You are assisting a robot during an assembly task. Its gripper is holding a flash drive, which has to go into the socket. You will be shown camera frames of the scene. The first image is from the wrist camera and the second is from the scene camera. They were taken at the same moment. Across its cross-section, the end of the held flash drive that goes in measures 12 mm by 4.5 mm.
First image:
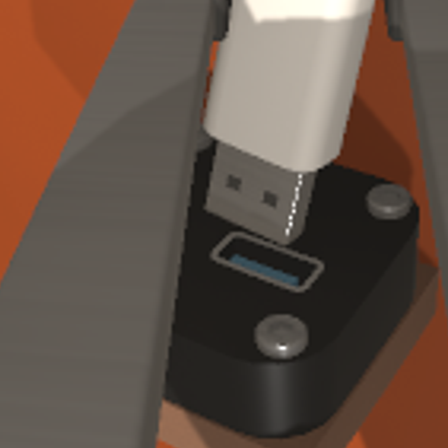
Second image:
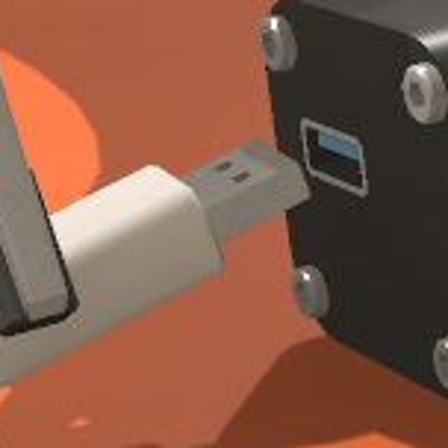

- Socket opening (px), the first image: (267, 261)
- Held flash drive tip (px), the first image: (252, 222)
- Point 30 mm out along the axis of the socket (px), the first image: (260, 72)
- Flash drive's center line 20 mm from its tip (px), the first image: (282, 84)
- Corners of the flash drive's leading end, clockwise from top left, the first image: (203, 210), (222, 198), (302, 234), (285, 247)
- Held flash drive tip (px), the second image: (284, 166)
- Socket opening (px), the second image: (333, 156)
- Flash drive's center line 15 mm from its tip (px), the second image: (165, 228)
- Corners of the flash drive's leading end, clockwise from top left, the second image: (256, 137), (298, 160), (312, 197), (271, 172)
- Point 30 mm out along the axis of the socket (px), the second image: (88, 222)
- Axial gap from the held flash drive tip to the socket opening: 6.9 mm
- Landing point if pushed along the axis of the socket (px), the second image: (338, 152)
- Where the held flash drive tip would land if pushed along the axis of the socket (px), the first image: (254, 261)
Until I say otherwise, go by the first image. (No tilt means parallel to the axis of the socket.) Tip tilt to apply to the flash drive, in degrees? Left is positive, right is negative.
-12°
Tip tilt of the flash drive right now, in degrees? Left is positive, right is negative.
+12°
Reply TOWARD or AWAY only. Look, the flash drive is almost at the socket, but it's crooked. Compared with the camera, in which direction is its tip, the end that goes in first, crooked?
TOWARD
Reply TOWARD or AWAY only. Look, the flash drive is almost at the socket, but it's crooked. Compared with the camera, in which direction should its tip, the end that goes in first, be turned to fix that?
AWAY
